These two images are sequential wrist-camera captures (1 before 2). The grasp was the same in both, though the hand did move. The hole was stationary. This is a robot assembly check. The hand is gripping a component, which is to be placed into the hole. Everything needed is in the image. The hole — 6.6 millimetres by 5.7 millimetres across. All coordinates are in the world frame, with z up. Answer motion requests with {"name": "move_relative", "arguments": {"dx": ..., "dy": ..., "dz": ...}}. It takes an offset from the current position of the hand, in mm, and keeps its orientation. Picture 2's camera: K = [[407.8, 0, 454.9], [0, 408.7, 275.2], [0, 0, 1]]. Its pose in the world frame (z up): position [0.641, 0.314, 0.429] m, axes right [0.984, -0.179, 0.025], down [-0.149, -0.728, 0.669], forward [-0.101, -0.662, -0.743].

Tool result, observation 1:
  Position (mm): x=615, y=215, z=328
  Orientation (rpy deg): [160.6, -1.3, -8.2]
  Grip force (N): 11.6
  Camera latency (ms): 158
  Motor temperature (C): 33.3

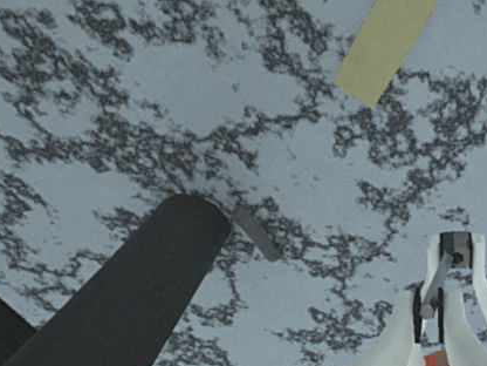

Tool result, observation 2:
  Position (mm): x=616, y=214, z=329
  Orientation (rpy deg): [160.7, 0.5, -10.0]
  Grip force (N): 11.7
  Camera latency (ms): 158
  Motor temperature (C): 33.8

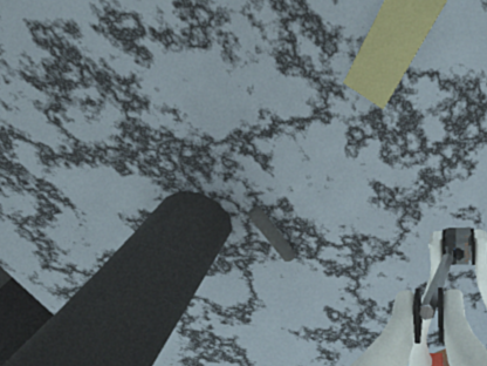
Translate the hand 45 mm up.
{"name": "move_relative", "arguments": {"dx": 0, "dy": 0, "dz": 45}}

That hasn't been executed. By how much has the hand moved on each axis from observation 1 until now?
x=1, y=-1, z=1
